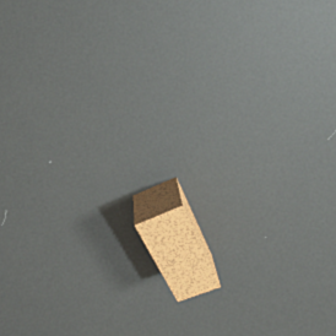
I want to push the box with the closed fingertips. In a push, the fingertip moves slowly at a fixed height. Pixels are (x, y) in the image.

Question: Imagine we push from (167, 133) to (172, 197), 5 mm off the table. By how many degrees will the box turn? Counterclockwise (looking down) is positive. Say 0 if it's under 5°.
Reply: 0
